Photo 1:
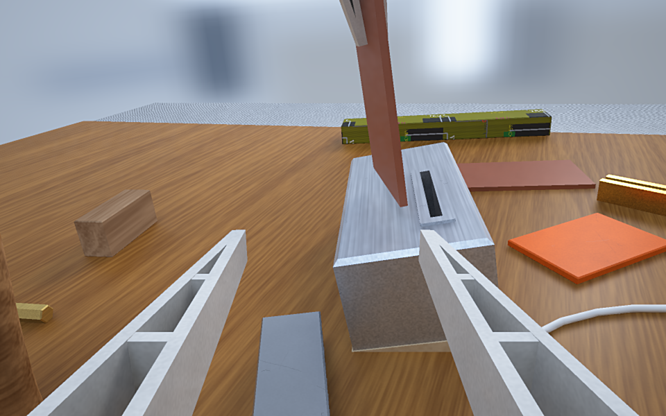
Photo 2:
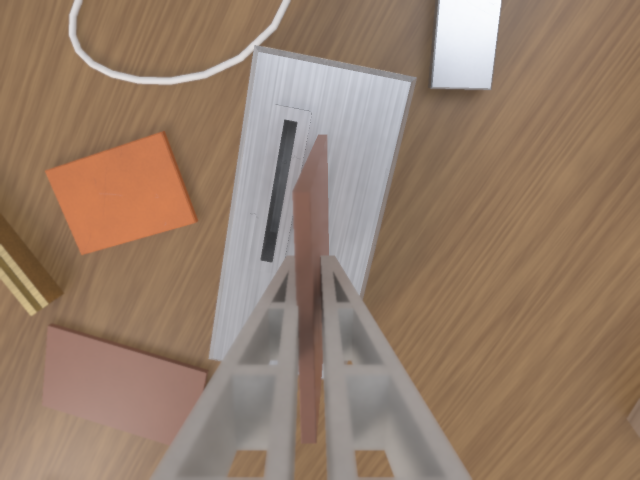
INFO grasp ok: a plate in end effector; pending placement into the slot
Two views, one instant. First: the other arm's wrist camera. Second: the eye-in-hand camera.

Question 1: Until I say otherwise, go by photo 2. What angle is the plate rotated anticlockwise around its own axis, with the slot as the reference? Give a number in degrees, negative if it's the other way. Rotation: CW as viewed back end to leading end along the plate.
+12
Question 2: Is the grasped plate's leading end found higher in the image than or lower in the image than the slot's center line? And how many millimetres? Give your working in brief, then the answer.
Leading end at [324, 208], slot at [278, 194]
Gap along the axis ≈ 6.0 mm
Pushed straight in, it lands at [324, 204]
Its miss has a component of 10.0 px toward the bottom of the picture
Scale that way ≈ 2.64 px/mm
Offset = 10.0 / 2.64 = 3.8 mm
So: lower, 3.8 mm
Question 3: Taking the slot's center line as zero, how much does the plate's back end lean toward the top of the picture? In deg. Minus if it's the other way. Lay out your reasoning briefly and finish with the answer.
Leading end at [324, 208]
50 mm back along its center line: [316, 255]
If it were straight, that would be at [323, 259]
The difference has a component of 3.3 px toward the top of the picture
At about 3.54 px/mm, that's 3.3 / 3.54 = 0.9 mm
Its back end leans asin(0.9 / 50) = 1° that way, so its leading end points toward the bottom of the picture
So: +1
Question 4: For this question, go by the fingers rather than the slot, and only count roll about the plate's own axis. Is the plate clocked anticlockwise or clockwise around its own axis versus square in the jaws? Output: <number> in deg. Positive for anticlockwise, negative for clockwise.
+1
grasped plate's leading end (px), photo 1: [388, 184]
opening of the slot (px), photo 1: [429, 191]
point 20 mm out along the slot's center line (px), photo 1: [423, 148]
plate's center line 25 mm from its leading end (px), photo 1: [381, 130]
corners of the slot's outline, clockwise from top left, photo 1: [419, 172], [429, 170], [442, 215], [430, 217]
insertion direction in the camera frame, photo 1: [0.21, 0.90, 0.37]
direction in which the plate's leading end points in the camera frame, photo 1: [0.17, 0.90, 0.39]
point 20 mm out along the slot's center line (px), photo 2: [272, 208]
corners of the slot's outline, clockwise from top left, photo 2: [284, 119], [297, 121], [272, 262], [260, 260]
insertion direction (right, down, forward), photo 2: [0.03, -0.31, 0.95]
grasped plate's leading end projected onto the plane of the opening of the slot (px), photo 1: [391, 197]
